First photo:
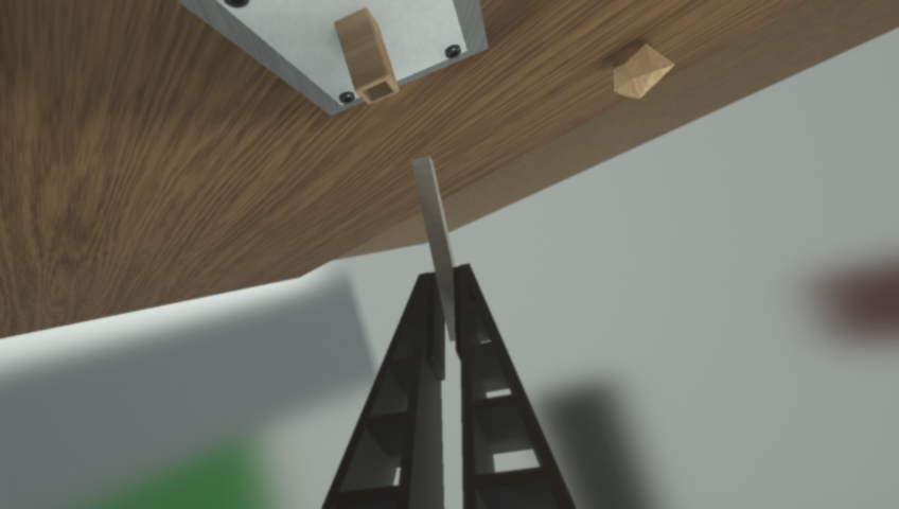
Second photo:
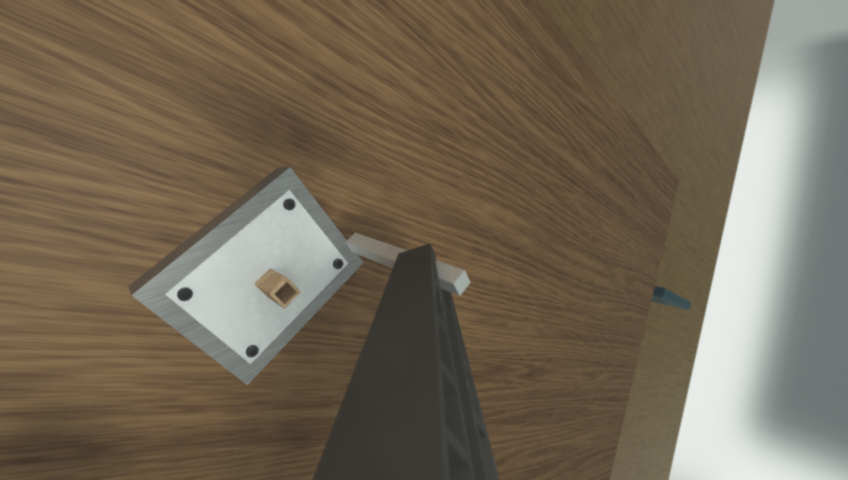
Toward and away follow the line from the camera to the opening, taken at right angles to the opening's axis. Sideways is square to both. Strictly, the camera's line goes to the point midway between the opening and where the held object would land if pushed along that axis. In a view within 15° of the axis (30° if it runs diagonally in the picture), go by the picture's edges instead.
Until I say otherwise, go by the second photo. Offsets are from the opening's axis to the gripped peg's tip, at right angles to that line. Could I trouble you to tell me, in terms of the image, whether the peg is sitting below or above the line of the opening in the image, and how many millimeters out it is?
Above, 36.5 mm
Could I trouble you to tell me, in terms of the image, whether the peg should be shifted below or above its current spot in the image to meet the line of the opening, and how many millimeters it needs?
Below, 36.5 mm
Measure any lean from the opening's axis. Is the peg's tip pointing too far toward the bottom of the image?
No
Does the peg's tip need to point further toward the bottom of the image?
Yes
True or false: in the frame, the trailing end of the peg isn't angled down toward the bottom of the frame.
False
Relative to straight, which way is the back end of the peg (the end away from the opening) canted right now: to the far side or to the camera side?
Far side
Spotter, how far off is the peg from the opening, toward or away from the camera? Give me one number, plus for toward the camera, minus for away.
-16.0 mm
